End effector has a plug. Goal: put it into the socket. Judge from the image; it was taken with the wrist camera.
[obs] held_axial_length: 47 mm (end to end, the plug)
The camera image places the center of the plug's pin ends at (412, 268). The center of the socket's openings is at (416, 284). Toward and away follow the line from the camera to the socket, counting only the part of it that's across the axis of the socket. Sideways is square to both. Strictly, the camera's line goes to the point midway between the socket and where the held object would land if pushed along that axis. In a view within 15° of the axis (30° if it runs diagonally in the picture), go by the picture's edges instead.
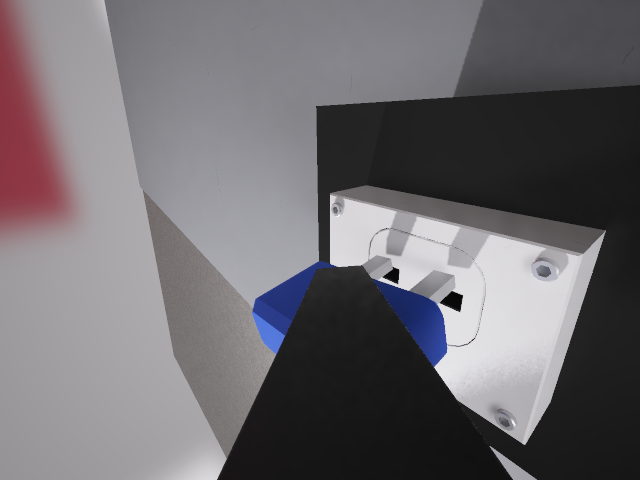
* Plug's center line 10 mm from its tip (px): (393, 284)
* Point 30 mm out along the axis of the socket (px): (352, 321)
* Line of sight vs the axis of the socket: 41 deg
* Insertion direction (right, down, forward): [0.77, -0.24, 0.59]
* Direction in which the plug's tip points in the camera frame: [0.76, -0.40, 0.51]
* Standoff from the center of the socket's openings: 0.0024 m
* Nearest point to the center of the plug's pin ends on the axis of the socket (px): (412, 287)
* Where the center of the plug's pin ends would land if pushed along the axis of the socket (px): (417, 266)
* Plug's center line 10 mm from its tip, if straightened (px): (393, 279)

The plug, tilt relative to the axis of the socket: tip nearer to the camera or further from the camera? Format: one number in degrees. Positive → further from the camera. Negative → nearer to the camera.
-8

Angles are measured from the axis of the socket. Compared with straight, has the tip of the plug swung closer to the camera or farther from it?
closer

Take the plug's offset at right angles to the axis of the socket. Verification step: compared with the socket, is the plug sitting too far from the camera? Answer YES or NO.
NO

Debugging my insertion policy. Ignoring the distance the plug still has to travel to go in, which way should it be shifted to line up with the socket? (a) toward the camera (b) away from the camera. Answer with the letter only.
b

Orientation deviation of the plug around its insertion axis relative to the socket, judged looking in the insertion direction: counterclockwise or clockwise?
counterclockwise

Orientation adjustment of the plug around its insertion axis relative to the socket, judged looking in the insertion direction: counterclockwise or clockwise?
clockwise

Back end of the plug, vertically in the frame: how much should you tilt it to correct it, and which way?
7°, up

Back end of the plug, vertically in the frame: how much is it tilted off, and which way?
7°, down
